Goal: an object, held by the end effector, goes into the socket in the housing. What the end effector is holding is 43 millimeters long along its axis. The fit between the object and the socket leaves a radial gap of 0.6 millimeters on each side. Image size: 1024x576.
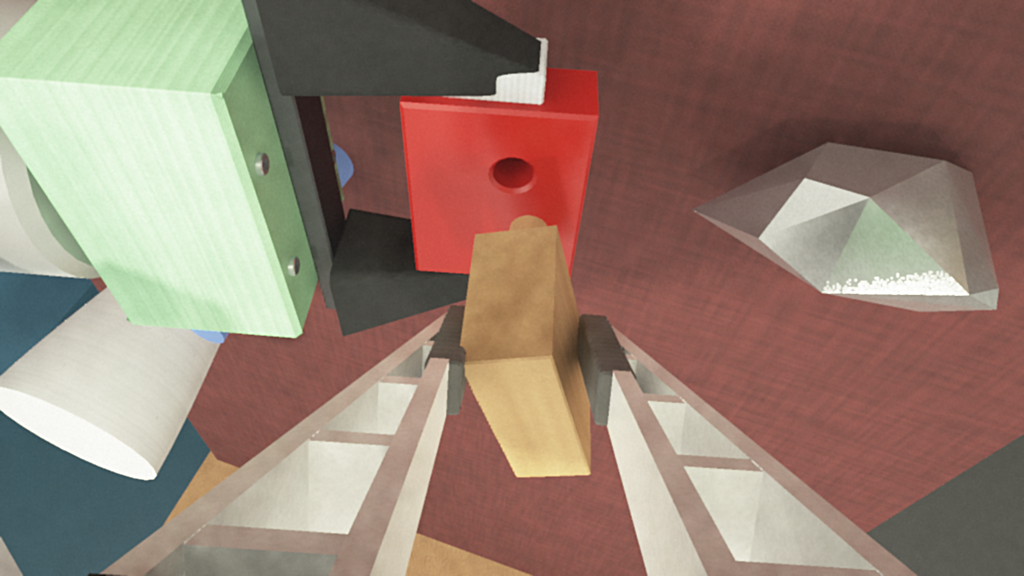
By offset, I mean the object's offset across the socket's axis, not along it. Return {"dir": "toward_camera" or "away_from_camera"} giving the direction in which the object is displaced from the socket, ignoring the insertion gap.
{"dir": "away_from_camera"}

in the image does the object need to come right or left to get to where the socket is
left

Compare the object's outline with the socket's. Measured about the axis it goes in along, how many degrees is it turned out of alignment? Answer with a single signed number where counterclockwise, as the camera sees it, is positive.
+16 degrees

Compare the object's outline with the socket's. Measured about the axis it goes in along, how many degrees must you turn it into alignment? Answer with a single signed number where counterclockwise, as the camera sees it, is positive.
-16 degrees

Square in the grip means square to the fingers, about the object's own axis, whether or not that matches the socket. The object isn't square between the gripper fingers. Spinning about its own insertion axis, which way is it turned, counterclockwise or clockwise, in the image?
counterclockwise

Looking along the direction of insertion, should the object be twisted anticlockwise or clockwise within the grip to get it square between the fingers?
clockwise

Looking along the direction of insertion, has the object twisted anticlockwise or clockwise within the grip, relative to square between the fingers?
anticlockwise
